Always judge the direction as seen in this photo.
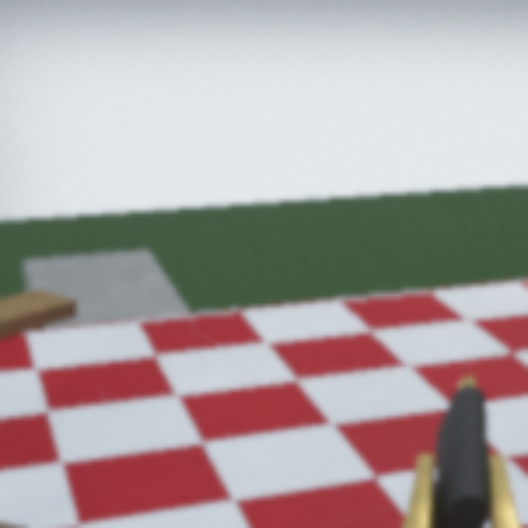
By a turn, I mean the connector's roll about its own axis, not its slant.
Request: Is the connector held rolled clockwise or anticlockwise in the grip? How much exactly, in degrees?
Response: clockwise, 22.7 degrees
